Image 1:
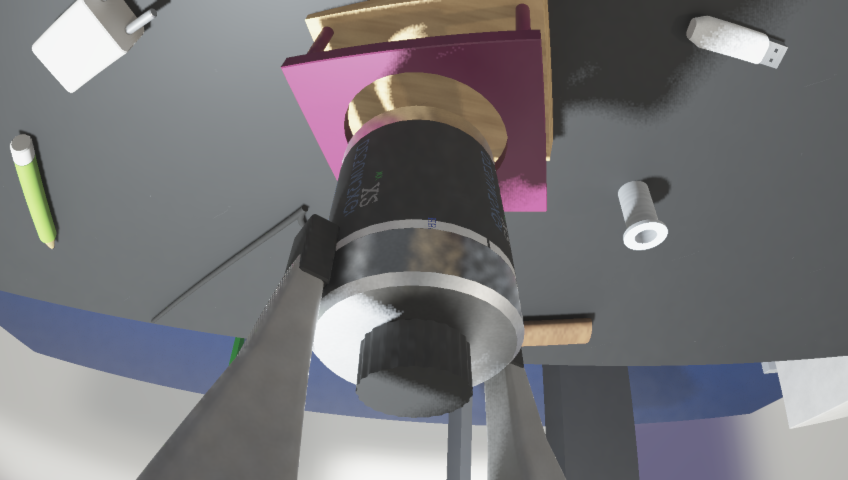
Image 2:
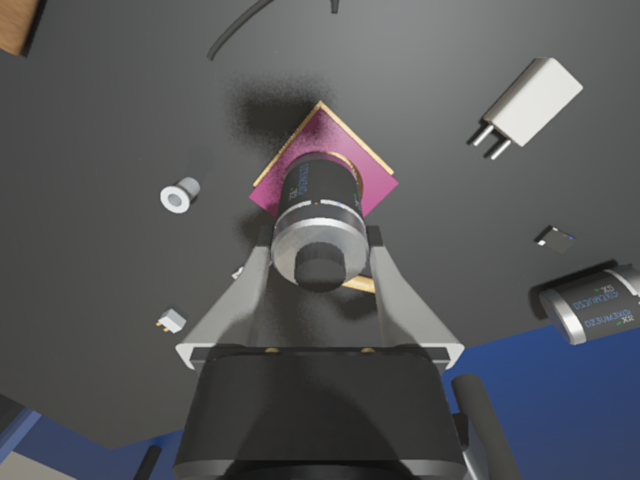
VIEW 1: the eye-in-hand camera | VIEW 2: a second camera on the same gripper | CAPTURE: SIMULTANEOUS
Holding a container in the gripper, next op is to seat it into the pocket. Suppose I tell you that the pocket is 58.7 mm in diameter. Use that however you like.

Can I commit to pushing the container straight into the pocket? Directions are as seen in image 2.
Not yet. Tilt the container's tail end 14.3 degrees toward the camera, pivoting on its leading end. Move the container 3.5 mm right and 6.6 mm away from the camera. Then slide it straight in.
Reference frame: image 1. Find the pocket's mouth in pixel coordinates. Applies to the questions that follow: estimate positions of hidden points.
(424, 140)
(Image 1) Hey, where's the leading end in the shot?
(418, 169)
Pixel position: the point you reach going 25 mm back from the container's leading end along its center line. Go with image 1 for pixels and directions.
(417, 216)
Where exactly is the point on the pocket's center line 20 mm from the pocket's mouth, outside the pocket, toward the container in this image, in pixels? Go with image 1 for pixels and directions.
(414, 182)
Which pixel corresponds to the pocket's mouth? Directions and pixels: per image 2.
(324, 191)
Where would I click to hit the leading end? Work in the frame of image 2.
(319, 185)
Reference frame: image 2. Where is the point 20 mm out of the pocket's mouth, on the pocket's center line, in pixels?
(325, 200)
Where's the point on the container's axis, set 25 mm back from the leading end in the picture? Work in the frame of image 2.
(319, 206)
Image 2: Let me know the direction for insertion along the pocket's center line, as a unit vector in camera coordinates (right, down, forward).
[0.00, -0.47, 0.88]
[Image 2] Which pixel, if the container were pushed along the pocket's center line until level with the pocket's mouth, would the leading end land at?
(320, 182)
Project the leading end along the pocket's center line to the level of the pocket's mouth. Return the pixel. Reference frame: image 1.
(421, 154)
